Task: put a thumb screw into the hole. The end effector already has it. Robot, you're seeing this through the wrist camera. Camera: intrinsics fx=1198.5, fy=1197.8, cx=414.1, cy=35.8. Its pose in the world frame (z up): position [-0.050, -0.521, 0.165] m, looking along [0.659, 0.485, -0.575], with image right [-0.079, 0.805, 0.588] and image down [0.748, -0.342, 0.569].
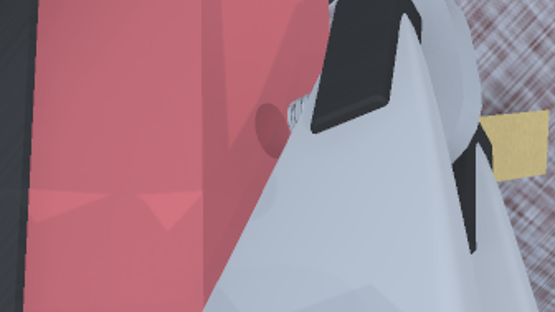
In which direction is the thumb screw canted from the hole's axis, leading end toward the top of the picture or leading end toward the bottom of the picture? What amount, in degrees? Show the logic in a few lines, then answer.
Leading end at (303, 125)
20 mm back along its center line: (413, 76)
If it were straight, that would be at (421, 93)
The difference has a component of 18.1 px toward the top of the picture
At about 7.21 px/mm, that's 18.1 / 7.21 = 2.5 mm
Its rear end leans asin(2.5 / 20) = 7° that way, so its leading end points toward the bottom of the picture
=> Down, 7 degrees
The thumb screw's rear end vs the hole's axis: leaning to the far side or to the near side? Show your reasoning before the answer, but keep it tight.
If it were straight, the thumb screw would be seen about 58° from end-on
It's seen about 56° from end-on
Its rear end leans 58 - 56 = 2° to the near side, so its leading end points to the far side
=> Near side
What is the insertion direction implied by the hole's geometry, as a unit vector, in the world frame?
[0.55, -0.57, -0.61]
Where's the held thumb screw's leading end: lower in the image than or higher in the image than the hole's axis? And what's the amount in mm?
Lower, 0.5 mm
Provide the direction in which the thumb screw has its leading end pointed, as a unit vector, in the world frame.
[0.65, -0.56, -0.53]
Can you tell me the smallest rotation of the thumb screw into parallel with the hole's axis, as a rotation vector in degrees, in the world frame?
[2, 6, -4]
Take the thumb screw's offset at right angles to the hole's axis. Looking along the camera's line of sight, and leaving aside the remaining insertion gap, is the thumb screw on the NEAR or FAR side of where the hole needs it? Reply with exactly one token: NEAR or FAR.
NEAR
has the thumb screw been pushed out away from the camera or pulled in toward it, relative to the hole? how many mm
pulled in toward the camera, 2.8 mm
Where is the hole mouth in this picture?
(272, 130)
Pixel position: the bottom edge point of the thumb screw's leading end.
(312, 149)
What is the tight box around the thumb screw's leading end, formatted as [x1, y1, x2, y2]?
[286, 101, 320, 150]
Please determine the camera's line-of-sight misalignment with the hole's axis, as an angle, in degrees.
57 degrees
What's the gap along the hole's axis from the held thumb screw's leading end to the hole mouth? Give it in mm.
7.3 mm
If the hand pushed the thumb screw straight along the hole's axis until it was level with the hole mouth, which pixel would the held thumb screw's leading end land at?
(263, 136)
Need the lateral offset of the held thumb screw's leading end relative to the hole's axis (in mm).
2.8 mm
